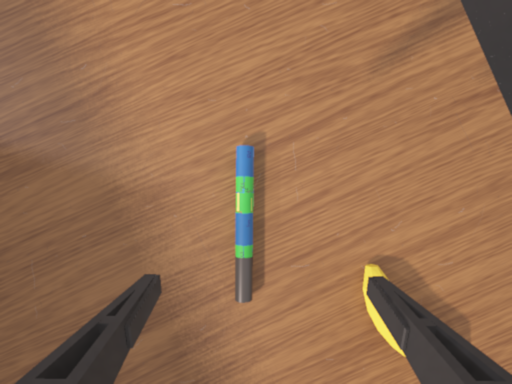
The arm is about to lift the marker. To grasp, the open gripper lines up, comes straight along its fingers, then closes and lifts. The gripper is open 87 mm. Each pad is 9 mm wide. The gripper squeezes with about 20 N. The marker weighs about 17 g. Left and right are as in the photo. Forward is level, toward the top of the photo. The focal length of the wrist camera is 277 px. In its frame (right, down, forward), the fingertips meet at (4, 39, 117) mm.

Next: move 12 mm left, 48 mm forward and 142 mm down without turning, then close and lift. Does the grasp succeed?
Yes.
